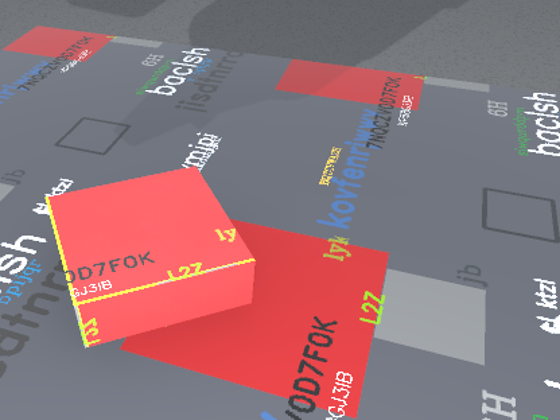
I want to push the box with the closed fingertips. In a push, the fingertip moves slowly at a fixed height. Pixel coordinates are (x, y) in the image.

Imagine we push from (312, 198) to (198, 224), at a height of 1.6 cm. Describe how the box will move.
It slides along with almost no turn.
